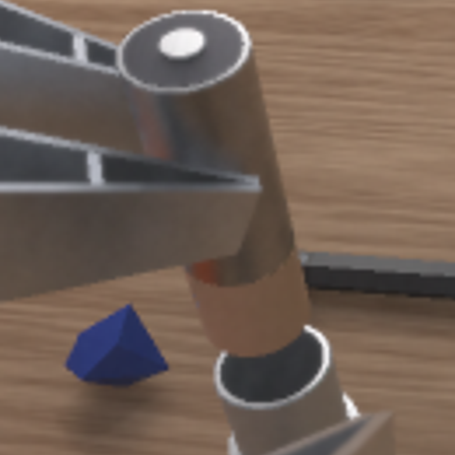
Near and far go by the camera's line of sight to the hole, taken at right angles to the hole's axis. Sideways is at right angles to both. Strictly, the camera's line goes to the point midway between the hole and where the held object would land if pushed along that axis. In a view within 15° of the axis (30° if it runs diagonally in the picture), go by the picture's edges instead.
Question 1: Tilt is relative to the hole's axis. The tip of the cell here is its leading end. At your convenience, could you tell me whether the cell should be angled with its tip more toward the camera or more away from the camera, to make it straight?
Toward
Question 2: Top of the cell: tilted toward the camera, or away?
Toward
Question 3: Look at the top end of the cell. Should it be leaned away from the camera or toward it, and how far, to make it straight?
Away from the camera, 6 degrees
